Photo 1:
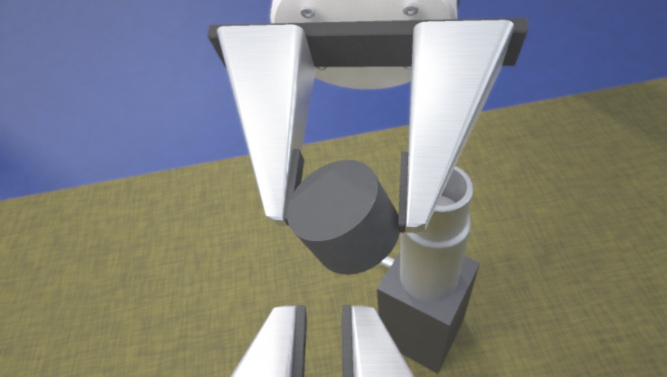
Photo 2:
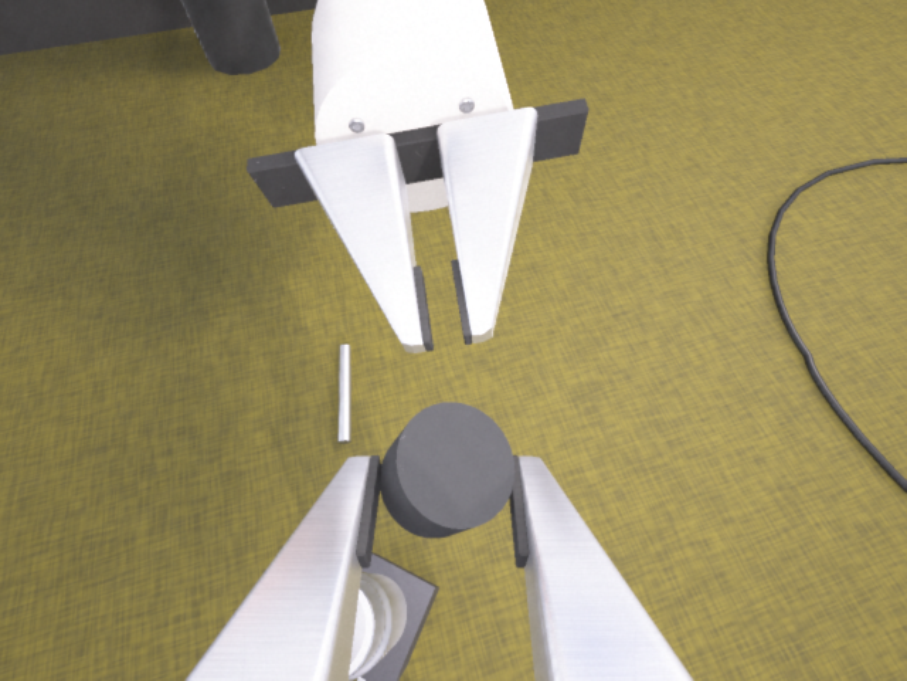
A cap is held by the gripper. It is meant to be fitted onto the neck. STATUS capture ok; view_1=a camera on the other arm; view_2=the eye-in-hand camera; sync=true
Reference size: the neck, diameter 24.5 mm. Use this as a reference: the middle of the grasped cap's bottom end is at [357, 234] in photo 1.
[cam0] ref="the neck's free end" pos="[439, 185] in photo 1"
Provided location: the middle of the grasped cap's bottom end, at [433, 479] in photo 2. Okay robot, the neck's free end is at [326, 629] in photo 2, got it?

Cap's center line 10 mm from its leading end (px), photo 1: [344, 216]
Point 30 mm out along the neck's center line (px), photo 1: [446, 126]
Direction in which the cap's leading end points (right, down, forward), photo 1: [0.43, 0.60, 0.68]
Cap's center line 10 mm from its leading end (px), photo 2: [444, 470]
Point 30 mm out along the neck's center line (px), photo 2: [288, 642]
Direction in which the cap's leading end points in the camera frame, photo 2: [-0.33, 0.47, 0.82]
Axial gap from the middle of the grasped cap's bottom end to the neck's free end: 15.0 mm
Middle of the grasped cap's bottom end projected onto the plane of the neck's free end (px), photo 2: [435, 490]
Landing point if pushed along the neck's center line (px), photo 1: [359, 258]
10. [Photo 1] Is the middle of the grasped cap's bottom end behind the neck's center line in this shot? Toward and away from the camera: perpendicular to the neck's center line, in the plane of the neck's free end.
No
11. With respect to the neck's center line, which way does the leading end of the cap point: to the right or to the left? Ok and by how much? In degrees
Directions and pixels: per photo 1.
19° right
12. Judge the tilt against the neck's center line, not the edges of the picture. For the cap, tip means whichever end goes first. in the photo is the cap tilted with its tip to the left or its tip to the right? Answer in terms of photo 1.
right
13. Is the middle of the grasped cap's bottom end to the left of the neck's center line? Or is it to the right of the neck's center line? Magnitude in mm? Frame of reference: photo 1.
27.8 mm left
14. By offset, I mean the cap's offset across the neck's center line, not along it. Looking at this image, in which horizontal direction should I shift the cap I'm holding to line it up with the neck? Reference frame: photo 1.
To the right.
